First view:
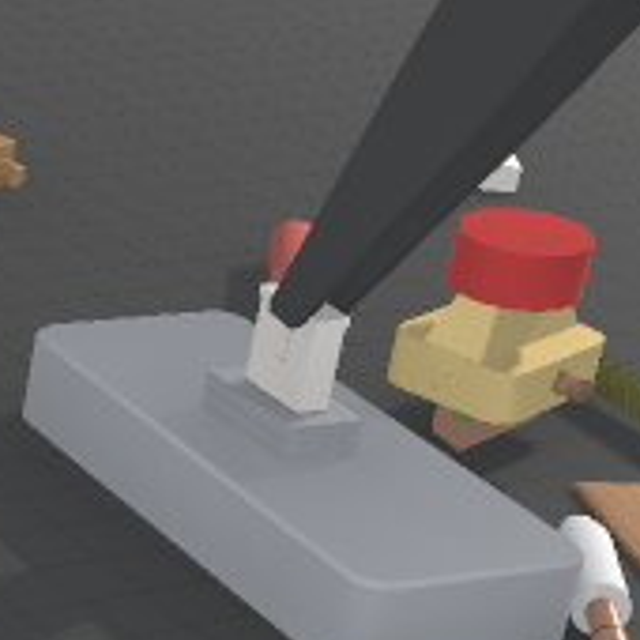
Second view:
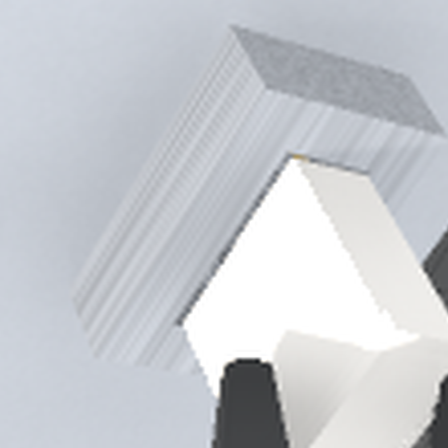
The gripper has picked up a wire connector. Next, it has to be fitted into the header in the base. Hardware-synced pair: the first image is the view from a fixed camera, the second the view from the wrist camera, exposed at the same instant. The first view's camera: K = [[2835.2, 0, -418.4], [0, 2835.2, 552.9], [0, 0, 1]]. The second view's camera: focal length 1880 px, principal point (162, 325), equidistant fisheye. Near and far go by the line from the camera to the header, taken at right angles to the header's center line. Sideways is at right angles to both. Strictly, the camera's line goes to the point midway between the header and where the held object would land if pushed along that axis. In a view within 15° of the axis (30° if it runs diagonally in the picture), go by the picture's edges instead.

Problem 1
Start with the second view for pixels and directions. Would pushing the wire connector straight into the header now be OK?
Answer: Yes. It's lined up and straight, so guide it straight in.
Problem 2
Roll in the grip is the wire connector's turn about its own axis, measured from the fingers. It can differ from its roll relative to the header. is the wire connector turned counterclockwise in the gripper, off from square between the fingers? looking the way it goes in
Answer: no
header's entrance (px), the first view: (284, 394)
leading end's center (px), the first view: (285, 394)
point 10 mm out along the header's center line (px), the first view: (294, 349)
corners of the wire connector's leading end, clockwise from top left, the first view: (244, 378), (275, 375), (326, 411), (295, 414)
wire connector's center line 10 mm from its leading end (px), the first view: (295, 349)
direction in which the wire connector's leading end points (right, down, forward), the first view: [-0.08, 0.88, 0.46]
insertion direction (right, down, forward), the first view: [-0.08, 0.89, 0.46]
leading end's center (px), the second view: (273, 248)
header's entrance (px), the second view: (269, 249)
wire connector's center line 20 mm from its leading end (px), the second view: (365, 428)
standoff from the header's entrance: 0 mm
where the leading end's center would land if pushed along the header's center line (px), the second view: (272, 247)
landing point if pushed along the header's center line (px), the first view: (285, 395)
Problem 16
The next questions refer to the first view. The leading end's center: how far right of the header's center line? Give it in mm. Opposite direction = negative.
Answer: 0
